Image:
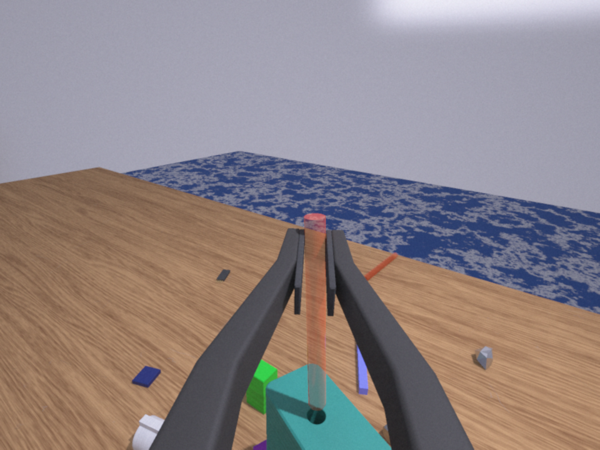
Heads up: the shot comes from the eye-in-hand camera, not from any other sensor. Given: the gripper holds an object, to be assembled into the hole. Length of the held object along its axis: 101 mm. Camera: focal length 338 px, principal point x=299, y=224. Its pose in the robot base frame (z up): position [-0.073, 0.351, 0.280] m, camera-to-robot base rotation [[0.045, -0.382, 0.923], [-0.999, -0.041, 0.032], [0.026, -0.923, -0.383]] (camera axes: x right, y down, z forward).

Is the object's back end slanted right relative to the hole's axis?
No

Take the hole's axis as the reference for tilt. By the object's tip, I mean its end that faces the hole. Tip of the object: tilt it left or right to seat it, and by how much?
Left by 3°

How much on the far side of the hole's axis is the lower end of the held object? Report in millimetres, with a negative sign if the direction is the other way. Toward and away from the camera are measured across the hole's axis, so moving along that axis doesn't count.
0.7

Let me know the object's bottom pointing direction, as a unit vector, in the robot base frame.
[-0.05, -0.06, -1.00]

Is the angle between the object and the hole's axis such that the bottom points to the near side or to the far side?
Near side

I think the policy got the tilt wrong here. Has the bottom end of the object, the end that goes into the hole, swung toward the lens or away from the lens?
toward

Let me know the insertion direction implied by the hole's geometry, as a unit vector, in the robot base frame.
[0.00, 0.00, -1.00]

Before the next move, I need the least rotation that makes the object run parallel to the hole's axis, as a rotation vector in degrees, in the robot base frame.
[3, -3, 0]
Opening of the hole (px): x=316, y=415
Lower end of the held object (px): x=317, y=404
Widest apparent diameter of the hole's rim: 19 px
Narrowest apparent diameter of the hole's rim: 17 px
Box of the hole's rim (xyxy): [306, 407, 325, 424]
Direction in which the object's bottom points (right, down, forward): [0.03, 0.94, 0.33]
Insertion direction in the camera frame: [-0.03, 0.92, 0.38]
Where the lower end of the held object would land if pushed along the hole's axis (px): x=316, y=414
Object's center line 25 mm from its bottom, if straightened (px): x=319, y=366
